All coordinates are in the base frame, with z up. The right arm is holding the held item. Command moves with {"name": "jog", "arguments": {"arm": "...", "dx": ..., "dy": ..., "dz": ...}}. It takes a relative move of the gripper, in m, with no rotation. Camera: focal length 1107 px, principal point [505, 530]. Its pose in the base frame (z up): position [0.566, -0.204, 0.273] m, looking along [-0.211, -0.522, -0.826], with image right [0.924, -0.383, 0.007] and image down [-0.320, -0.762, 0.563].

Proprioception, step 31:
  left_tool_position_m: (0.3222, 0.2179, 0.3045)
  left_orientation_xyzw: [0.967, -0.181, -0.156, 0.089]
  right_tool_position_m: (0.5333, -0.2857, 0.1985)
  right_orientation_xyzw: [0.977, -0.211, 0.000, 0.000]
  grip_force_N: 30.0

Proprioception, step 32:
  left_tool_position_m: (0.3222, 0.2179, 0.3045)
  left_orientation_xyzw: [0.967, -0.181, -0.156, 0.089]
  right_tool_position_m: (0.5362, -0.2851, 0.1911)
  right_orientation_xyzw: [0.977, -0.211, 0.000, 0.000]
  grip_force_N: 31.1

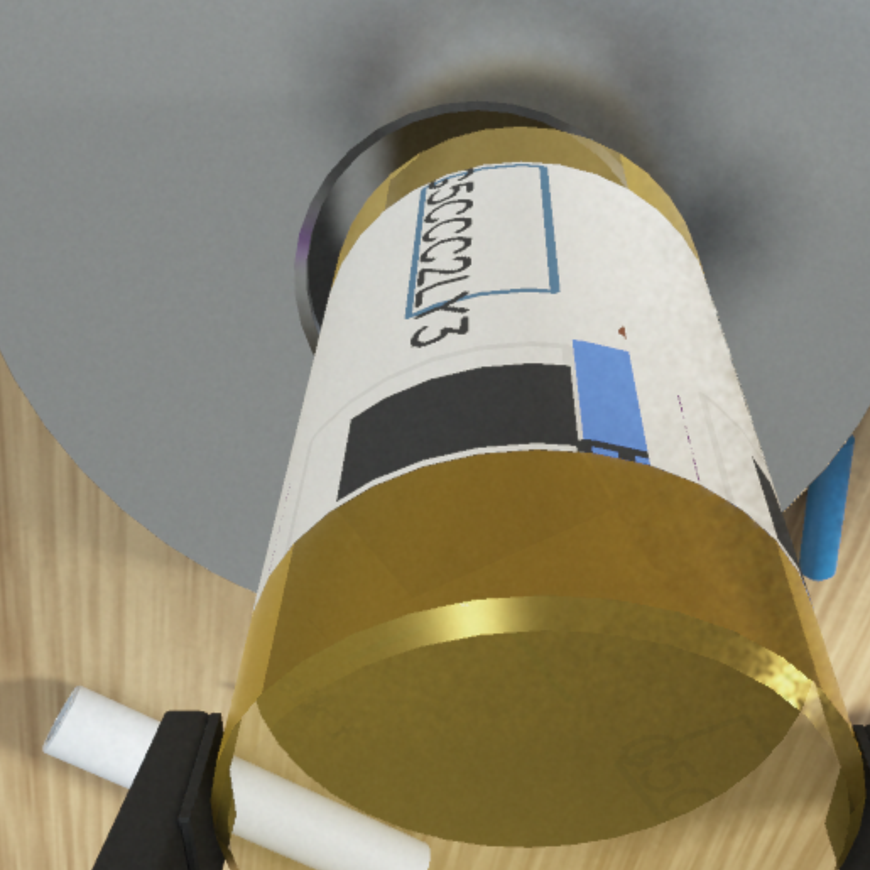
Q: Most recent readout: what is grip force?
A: 31.1 N
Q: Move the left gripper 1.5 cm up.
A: {"name": "jog", "arguments": {"arm": "left", "dx": 0.0000, "dy": 0.0000, "dz": 0.0150}}
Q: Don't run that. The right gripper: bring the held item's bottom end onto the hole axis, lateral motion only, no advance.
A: {"name": "jog", "arguments": {"arm": "right", "dx": -0.0080, "dy": -0.0012, "dz": 0.0000}}
